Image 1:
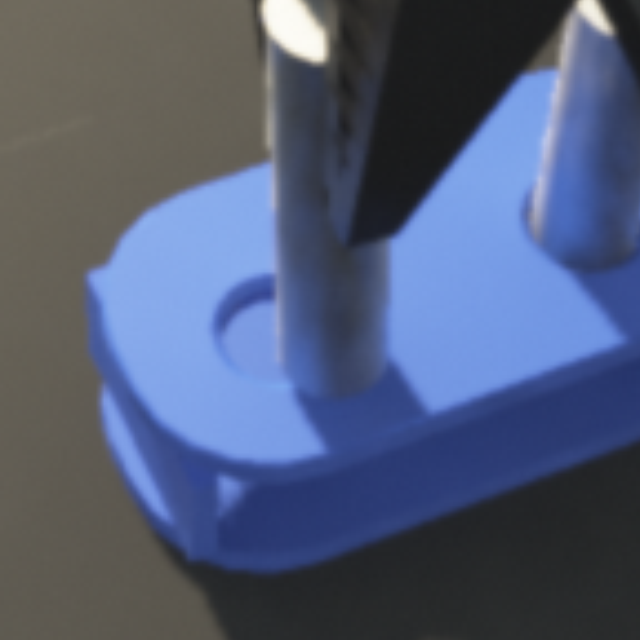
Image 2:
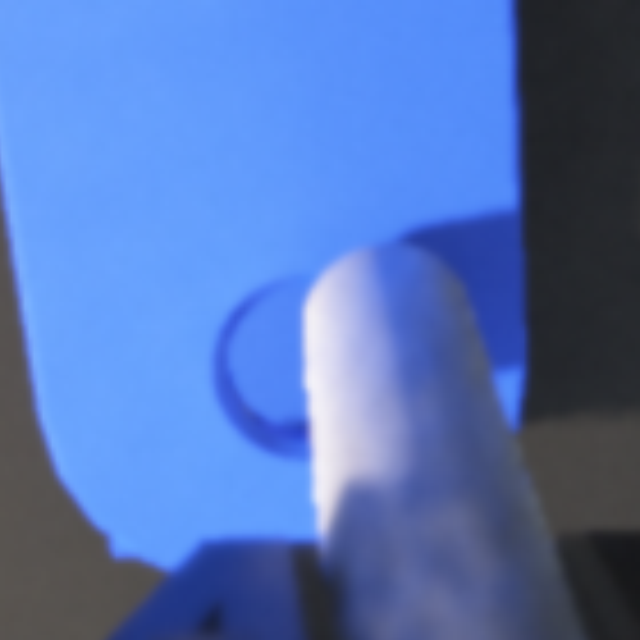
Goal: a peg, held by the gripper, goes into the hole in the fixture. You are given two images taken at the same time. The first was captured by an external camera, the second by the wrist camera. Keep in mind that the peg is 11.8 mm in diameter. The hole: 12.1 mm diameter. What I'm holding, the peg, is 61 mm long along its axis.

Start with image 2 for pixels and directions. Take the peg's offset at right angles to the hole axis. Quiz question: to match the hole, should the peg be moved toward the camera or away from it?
Away from it
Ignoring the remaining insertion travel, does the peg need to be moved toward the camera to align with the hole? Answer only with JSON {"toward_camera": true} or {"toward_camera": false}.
{"toward_camera": false}
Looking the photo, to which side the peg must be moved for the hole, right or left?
Left
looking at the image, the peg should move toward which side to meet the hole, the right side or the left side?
the left side
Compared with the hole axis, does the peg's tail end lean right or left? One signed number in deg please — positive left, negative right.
1
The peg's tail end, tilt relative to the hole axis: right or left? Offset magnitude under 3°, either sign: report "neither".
neither
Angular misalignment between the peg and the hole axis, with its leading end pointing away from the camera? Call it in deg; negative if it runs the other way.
-3
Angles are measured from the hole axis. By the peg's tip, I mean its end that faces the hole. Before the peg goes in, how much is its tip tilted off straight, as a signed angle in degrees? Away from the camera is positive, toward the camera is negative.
-3°
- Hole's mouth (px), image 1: [279, 329]
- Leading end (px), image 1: [333, 350]
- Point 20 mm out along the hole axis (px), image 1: [287, 227]
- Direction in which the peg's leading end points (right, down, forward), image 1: [0.06, 0.62, 0.78]
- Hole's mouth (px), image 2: [309, 369]
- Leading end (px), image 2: [387, 323]
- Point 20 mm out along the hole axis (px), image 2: [322, 466]
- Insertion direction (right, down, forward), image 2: [0.00, -0.43, 0.90]
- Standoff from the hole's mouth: 2 mm
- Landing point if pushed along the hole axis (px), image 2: [385, 315]
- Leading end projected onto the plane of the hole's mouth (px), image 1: [331, 361]
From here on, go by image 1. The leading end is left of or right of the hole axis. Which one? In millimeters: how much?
6 mm right
